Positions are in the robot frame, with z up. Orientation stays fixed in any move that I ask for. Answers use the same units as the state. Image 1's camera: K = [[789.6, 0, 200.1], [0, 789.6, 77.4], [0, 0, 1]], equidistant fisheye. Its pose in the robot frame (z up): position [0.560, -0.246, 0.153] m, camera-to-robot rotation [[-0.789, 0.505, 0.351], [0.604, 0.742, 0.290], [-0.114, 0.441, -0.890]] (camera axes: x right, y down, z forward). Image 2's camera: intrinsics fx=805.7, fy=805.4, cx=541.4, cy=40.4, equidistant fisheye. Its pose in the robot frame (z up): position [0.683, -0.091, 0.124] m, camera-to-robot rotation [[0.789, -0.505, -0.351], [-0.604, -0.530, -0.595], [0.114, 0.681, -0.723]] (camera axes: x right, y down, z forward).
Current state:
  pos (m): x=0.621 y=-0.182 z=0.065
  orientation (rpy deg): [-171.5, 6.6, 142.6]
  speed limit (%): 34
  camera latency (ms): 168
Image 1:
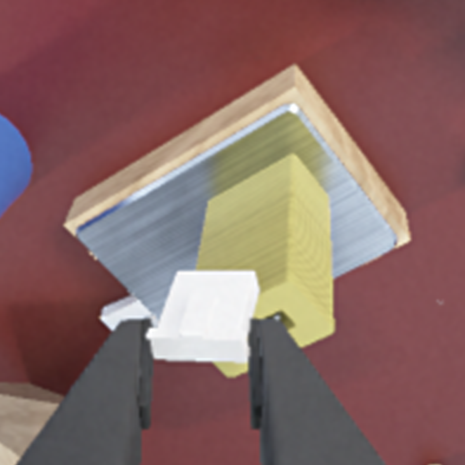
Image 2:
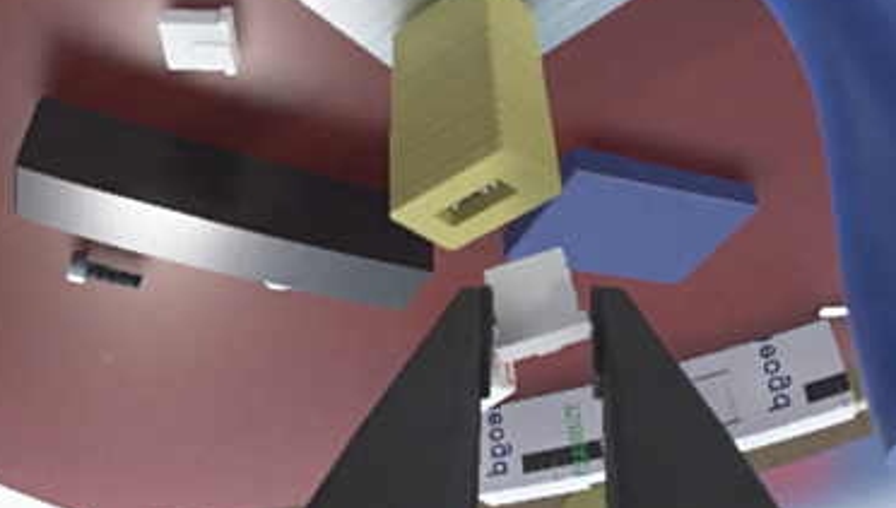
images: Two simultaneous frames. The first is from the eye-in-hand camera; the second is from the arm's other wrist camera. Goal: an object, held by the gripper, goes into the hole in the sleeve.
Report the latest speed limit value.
34%

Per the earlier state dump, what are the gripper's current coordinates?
x=0.621 y=-0.182 z=0.065

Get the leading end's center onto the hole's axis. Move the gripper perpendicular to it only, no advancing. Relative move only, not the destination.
x=0.003 y=0.015 z=0.000
